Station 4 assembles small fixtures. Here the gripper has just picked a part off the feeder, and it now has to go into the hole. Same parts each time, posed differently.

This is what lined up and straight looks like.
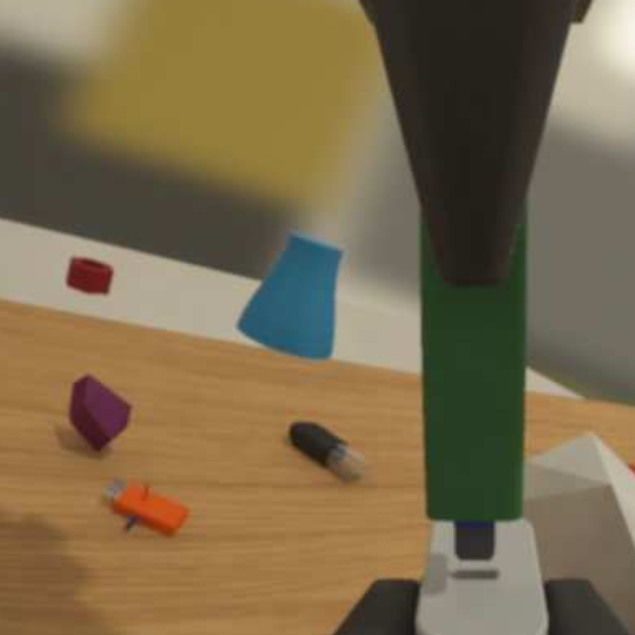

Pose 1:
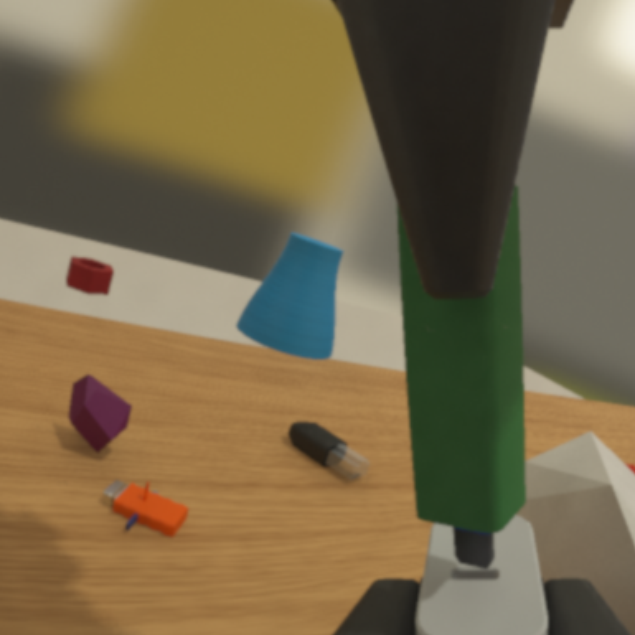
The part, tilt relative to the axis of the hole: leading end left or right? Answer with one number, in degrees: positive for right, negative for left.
2.1

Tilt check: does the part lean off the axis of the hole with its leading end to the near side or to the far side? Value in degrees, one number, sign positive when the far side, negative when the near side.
0.0

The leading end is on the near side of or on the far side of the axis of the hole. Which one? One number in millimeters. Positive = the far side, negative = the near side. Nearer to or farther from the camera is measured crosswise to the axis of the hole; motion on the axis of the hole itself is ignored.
0

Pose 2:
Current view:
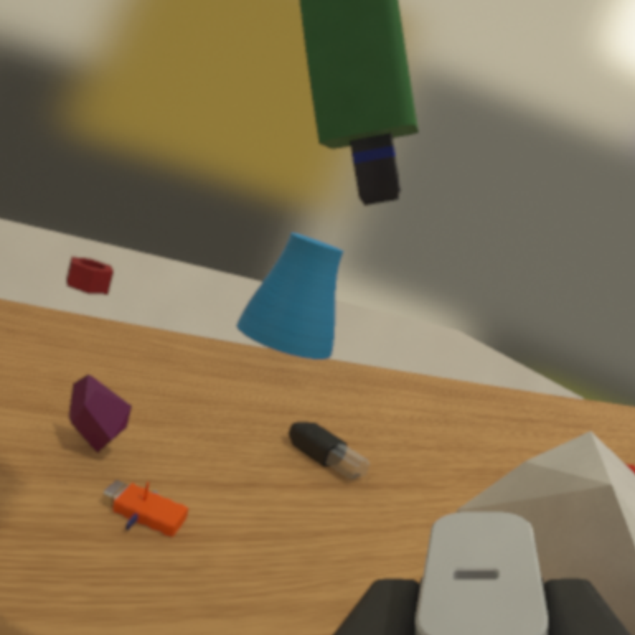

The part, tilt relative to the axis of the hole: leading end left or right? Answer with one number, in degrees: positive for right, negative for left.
9.0

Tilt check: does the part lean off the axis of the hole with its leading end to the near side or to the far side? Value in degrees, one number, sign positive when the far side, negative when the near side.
4.1

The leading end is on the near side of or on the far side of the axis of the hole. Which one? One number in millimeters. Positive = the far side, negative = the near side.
6

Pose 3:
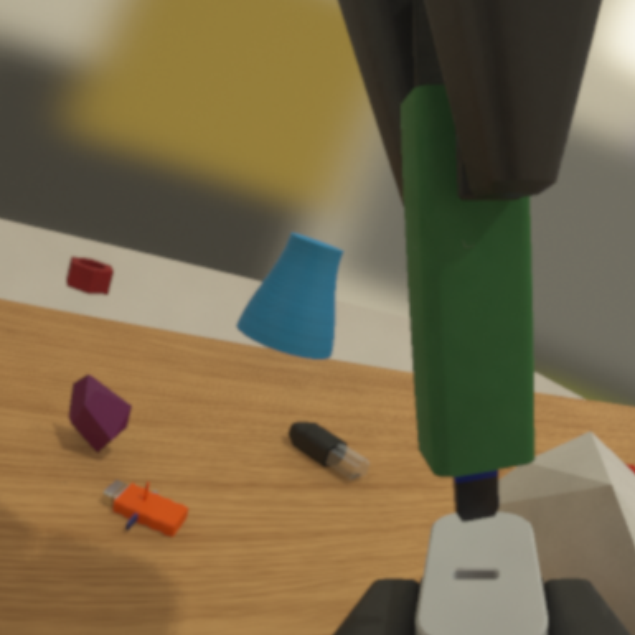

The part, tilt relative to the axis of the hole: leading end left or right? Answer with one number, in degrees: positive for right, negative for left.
2.0

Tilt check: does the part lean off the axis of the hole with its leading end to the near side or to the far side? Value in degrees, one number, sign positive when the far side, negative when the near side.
1.5

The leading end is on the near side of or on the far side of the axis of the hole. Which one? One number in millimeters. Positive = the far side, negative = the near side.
-4

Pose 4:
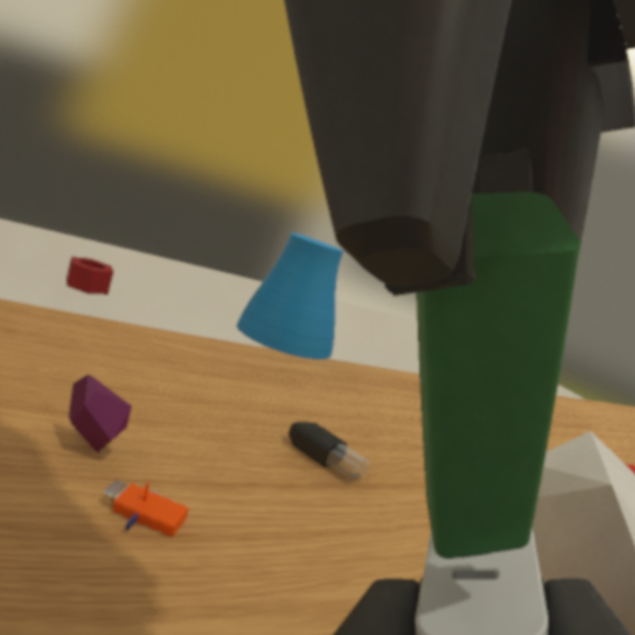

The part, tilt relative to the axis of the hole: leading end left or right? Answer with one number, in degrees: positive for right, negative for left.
-1.7

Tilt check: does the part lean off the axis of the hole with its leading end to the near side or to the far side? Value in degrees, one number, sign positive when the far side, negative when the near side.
28.6

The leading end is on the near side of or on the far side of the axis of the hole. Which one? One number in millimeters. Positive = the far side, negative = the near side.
2

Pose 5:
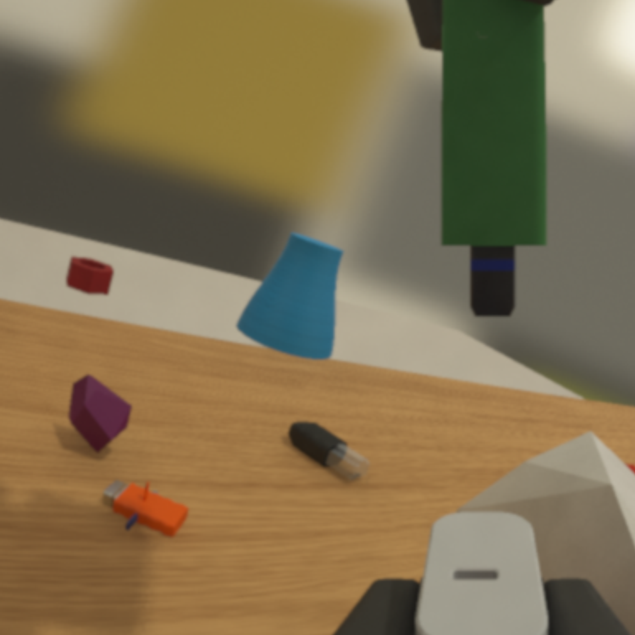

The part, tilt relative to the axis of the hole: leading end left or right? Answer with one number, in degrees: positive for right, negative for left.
0.0

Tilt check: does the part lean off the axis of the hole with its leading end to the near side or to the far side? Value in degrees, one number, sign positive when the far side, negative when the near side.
0.0

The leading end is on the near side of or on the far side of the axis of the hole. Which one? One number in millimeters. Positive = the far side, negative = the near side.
2

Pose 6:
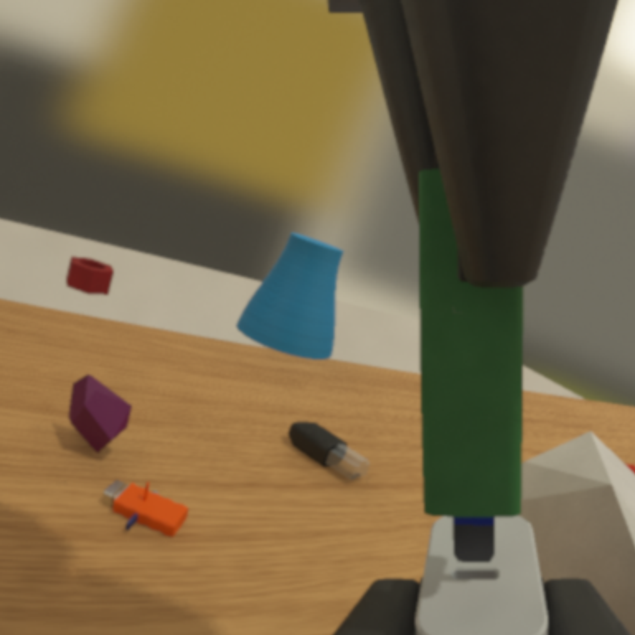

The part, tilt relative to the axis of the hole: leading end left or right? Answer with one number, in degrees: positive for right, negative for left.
0.1

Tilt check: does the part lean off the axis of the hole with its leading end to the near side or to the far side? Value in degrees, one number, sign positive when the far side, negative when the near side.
-4.8

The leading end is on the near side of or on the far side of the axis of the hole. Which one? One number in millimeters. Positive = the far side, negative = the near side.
-1
